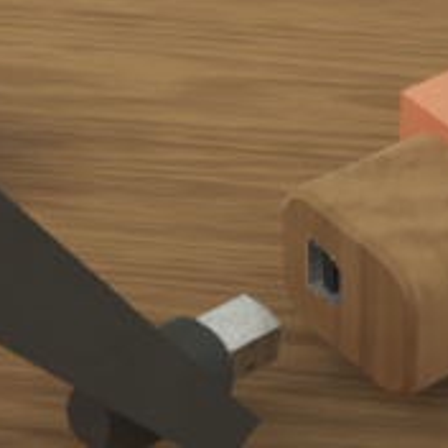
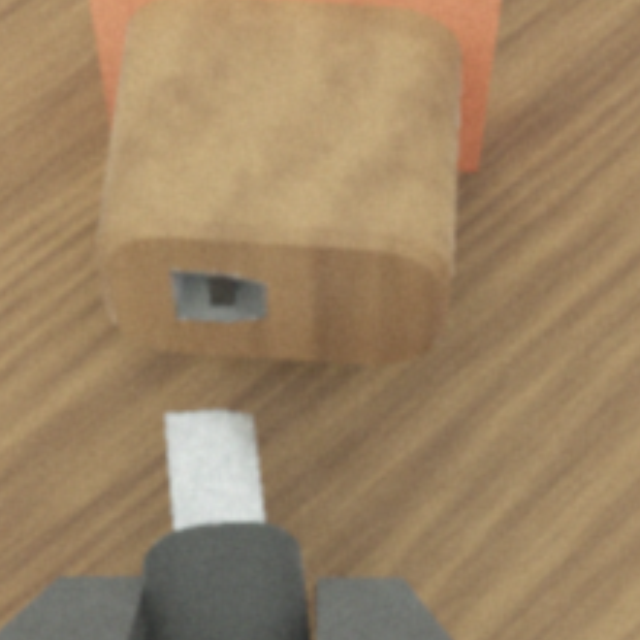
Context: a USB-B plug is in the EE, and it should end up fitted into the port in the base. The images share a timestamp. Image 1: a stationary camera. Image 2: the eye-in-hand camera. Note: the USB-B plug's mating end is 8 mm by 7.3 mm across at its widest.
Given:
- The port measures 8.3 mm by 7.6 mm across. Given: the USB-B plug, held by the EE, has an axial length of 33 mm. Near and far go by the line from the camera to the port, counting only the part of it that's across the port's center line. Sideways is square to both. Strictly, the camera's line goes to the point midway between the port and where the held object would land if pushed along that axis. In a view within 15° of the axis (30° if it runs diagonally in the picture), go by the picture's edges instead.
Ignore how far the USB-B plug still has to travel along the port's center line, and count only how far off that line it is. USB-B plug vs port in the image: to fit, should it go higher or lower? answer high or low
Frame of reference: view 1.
high
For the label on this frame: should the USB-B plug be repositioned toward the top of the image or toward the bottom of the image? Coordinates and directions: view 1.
Top
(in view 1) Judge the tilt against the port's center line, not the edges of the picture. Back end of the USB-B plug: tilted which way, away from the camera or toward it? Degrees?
Toward the camera, 12°
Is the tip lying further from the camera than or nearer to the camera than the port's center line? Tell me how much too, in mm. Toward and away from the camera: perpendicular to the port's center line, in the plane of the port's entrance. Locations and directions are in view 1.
3 mm further
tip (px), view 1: (261, 329)
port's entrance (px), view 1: (324, 274)
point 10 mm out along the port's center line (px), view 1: (266, 300)
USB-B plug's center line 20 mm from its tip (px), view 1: (159, 382)
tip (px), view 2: (210, 433)
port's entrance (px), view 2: (220, 297)
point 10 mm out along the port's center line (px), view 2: (208, 401)
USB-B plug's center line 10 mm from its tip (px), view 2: (219, 535)
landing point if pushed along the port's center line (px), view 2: (222, 322)
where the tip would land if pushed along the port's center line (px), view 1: (324, 301)
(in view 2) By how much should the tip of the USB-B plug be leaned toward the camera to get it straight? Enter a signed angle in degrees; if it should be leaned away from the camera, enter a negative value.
8°
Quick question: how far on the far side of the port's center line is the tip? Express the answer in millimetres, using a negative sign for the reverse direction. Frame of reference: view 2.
5
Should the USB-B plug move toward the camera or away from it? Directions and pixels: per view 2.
toward
